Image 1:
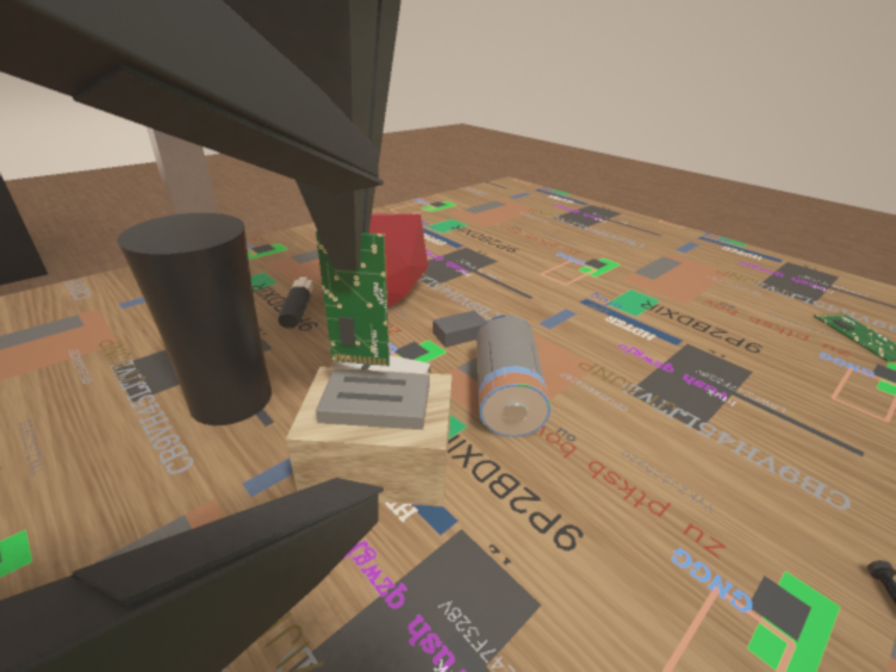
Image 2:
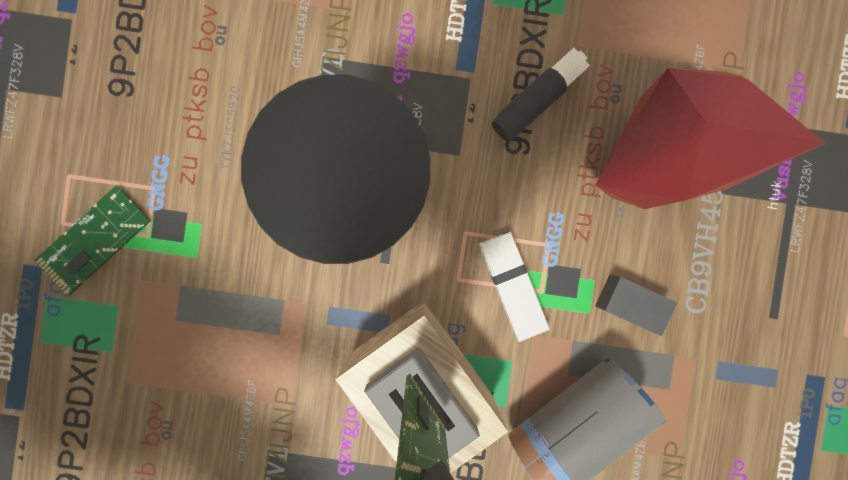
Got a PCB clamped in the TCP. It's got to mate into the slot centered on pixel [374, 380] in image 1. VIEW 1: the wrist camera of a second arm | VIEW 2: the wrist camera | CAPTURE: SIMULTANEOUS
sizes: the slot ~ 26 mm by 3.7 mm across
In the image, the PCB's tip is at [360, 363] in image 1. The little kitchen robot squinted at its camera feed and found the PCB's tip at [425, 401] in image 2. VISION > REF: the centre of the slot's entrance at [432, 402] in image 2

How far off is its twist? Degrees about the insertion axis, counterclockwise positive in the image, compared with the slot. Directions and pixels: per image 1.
-3

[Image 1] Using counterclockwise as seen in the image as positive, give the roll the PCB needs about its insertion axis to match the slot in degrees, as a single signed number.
3

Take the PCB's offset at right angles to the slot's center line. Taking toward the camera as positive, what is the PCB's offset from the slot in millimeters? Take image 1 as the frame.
-1.8 mm
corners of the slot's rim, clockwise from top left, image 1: [345, 376], [406, 379], [405, 385], [342, 381]
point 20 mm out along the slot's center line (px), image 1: [372, 340]
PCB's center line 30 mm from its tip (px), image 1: [355, 298]
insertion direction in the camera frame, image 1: [-0.03, 0.84, 0.55]
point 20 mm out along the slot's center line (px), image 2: [434, 431]
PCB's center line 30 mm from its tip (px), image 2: [426, 451]
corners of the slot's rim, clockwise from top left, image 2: [409, 378], [417, 373], [455, 426], [447, 431]
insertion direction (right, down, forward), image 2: [-0.01, -0.01, 1.00]
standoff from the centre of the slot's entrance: 8.4 mm
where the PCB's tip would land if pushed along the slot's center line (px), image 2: [425, 390]
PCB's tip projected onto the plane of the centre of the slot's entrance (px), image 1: [362, 379]

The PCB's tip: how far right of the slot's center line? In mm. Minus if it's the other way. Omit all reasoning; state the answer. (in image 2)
-2.6

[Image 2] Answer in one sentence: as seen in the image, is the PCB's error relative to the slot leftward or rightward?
Its error is leftward.

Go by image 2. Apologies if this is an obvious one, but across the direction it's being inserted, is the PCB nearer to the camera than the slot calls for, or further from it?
nearer

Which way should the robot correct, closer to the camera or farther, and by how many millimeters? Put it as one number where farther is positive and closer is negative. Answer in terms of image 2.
+4.8 mm
